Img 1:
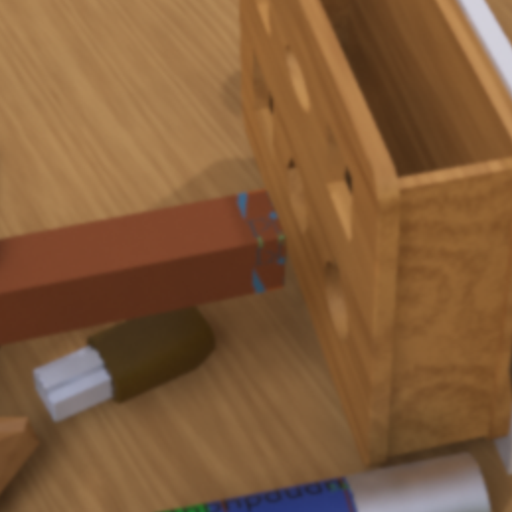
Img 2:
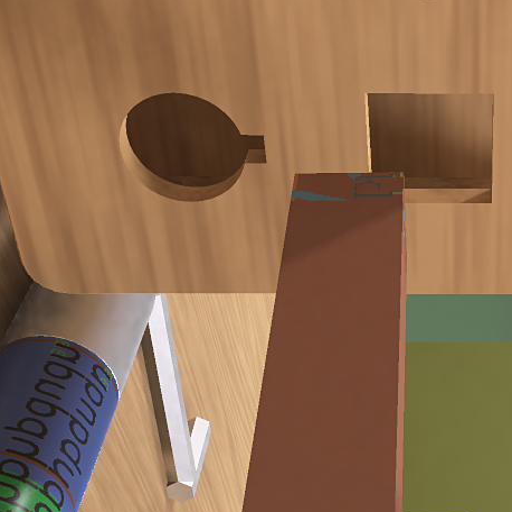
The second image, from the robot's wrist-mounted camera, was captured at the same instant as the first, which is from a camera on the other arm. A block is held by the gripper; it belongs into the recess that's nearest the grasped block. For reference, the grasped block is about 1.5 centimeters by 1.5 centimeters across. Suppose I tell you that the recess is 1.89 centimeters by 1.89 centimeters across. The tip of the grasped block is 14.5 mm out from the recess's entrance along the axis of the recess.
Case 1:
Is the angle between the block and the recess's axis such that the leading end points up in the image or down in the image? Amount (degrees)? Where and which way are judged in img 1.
0 degrees

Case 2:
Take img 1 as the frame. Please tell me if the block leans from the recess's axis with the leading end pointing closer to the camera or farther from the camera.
Farther

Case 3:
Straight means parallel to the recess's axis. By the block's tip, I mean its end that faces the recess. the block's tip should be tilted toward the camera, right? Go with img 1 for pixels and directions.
yes

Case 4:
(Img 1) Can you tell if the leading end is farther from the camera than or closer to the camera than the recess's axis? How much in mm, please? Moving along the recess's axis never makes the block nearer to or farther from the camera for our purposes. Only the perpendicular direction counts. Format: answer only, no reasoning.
5.9 mm farther

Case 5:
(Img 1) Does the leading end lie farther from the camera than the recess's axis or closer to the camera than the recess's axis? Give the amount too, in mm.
5.9 mm farther
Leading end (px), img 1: (275, 237)
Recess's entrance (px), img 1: (338, 181)
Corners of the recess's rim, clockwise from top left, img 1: (327, 119), (352, 178), (350, 244), (326, 184)
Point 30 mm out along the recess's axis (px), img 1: (199, 206)
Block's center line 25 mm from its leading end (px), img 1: (160, 260)
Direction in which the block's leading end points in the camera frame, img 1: [0.96, -0.15, 0.24]
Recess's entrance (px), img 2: (430, 150)
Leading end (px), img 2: (352, 215)
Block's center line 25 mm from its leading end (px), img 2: (343, 331)
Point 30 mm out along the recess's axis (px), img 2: (424, 265)
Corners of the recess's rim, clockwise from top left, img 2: (364, 93), (493, 93), (491, 203), (370, 202)
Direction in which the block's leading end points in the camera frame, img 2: [-0.05, -0.62, 0.78]
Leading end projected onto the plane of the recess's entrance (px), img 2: (359, 163)
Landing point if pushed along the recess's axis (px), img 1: (341, 225)
